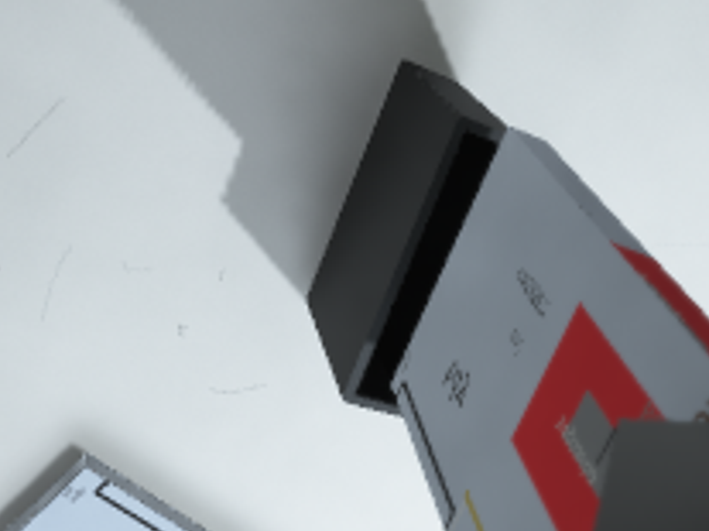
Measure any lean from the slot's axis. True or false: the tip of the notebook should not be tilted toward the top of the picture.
True
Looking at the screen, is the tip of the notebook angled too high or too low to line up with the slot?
Too high
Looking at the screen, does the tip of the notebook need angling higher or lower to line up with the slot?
Lower
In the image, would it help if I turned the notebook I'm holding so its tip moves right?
No
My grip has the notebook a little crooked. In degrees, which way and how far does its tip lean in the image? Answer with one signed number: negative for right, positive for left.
-2°
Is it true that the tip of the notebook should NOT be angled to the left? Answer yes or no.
no
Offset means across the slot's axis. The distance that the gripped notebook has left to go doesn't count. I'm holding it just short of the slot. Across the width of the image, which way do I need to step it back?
To the left.
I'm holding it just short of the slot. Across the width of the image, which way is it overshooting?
To the right.
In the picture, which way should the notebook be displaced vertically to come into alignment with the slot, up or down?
Down
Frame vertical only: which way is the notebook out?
Toward the top
